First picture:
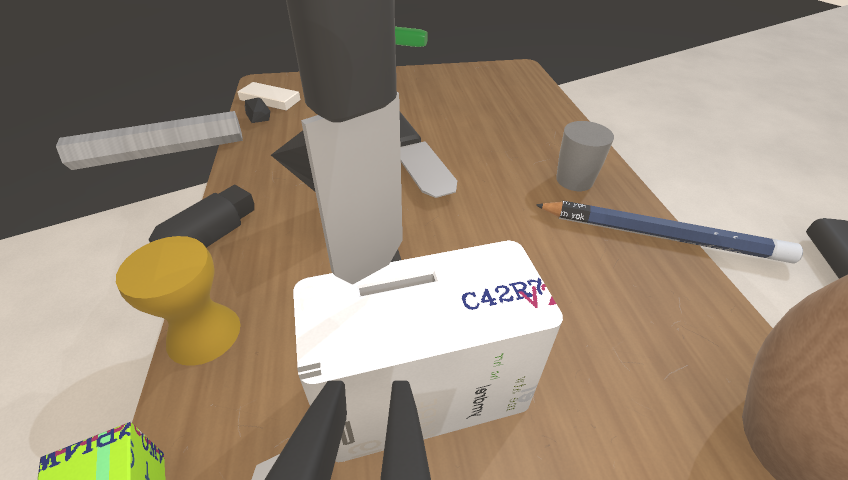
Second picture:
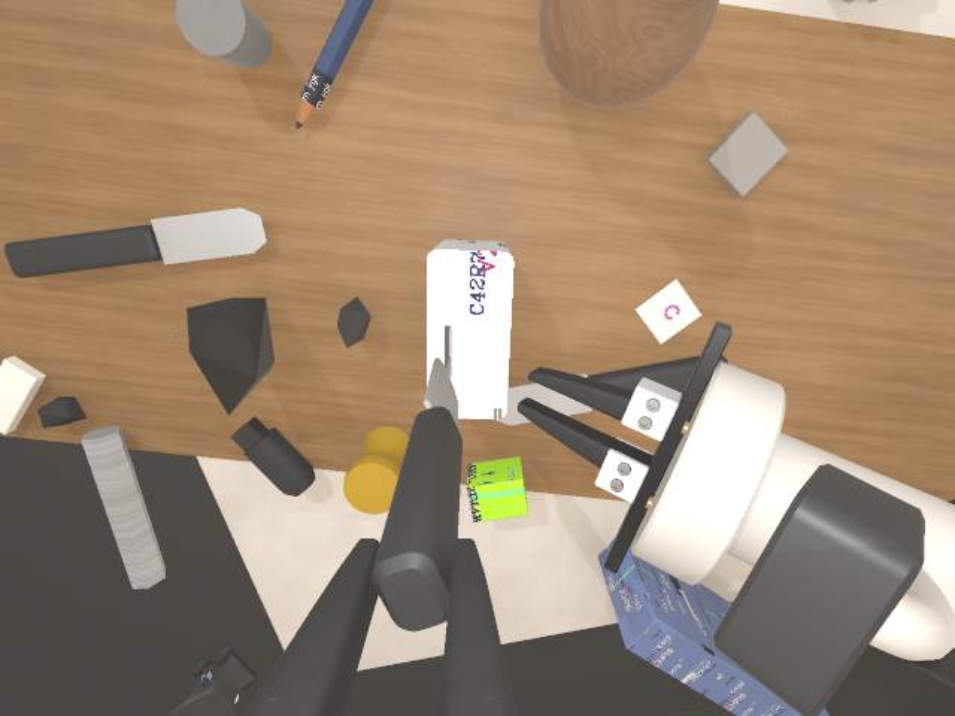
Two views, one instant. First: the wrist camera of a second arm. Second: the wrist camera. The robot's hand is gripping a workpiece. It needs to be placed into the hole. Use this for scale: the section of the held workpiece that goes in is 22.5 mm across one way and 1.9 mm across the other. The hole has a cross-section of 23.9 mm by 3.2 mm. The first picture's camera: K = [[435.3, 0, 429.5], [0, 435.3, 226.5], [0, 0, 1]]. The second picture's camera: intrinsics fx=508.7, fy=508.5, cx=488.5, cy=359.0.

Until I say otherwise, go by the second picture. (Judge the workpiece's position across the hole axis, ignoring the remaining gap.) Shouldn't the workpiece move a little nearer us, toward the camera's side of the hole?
Yes
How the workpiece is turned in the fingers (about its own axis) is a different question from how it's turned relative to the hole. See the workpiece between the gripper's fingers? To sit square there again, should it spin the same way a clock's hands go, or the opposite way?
It should spin the same way as a clock's hands, by 21°.
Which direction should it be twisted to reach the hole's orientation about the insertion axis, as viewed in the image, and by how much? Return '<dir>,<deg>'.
clockwise,23
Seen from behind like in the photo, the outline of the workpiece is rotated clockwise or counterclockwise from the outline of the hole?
counterclockwise
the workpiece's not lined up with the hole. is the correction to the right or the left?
to the left
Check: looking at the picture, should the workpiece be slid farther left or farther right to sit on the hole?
Farther left
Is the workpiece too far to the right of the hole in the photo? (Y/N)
Y
